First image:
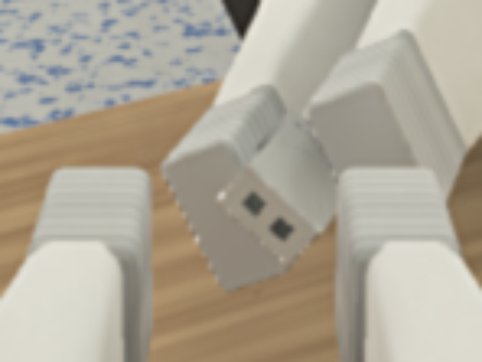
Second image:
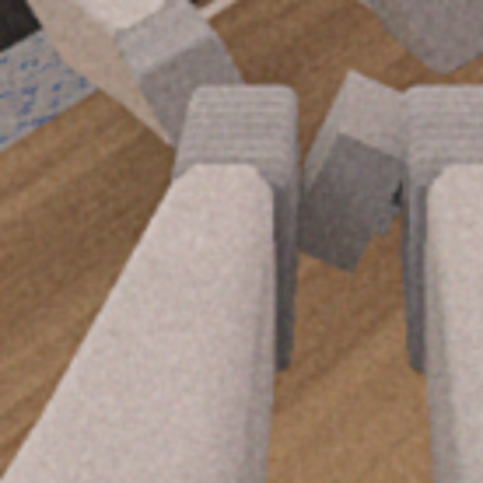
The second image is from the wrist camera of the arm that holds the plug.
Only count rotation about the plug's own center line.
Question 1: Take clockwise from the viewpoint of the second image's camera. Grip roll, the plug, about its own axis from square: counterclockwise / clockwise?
Clockwise
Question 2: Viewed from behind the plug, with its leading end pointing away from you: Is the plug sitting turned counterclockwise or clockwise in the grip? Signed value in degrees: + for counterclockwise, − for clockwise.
-24
